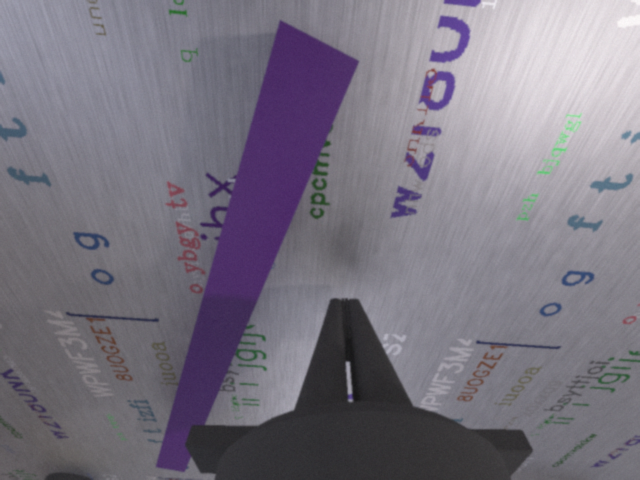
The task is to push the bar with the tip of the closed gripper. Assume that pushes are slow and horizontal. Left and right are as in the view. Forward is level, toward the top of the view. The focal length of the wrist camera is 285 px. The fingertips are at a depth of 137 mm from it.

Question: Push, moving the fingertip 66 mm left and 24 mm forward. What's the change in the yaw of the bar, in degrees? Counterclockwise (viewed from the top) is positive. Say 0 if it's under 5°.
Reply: 17

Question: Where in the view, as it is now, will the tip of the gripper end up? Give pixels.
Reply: (196, 268)

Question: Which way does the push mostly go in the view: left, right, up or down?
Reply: left

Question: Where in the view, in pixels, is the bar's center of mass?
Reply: (218, 335)
